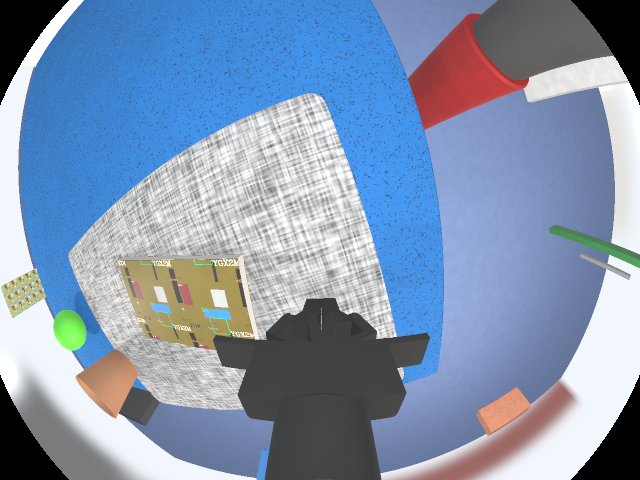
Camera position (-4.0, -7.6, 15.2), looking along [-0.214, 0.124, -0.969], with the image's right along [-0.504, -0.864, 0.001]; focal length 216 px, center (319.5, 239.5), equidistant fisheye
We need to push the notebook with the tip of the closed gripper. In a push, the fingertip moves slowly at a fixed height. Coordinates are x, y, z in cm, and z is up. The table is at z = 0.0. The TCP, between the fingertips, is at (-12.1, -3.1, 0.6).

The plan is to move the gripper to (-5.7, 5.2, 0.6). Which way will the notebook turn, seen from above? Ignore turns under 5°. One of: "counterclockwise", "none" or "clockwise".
counterclockwise
